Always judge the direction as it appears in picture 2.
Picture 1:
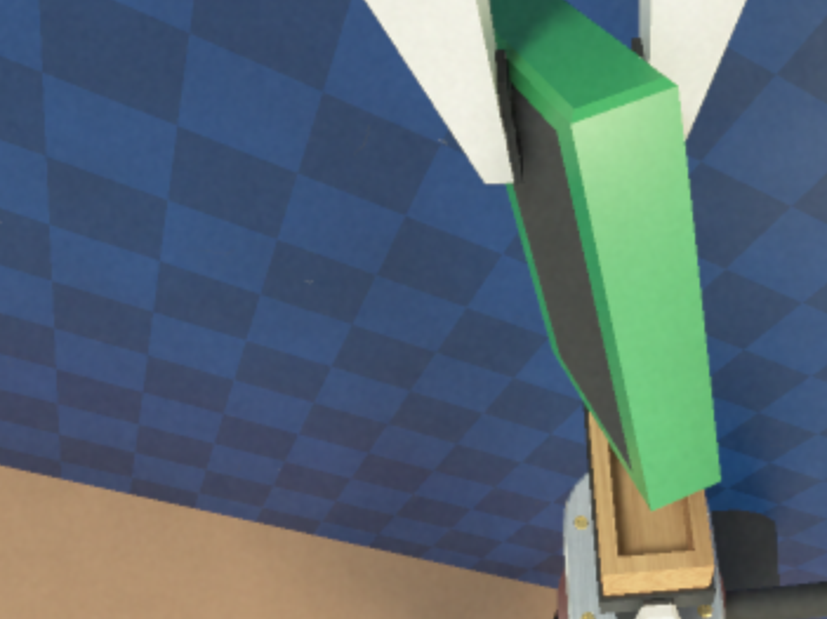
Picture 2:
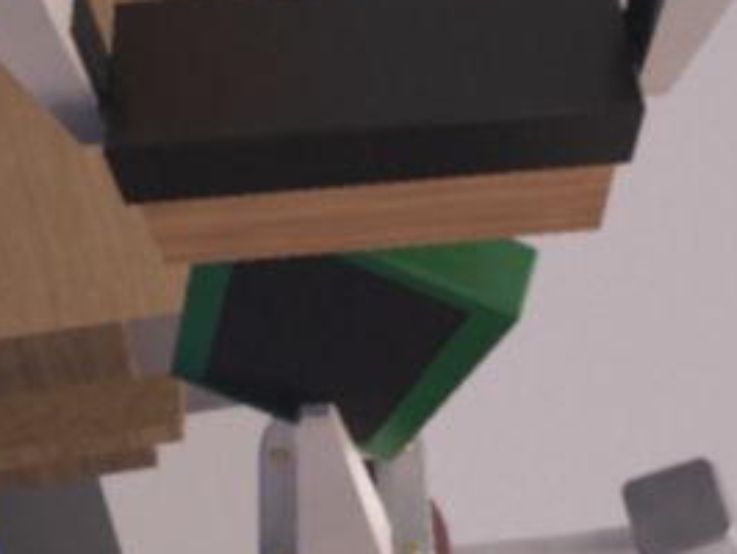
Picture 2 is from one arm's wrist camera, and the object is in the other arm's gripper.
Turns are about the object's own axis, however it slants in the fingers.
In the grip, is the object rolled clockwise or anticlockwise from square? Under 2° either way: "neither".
Clockwise
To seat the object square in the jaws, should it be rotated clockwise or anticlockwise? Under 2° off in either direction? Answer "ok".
Anticlockwise
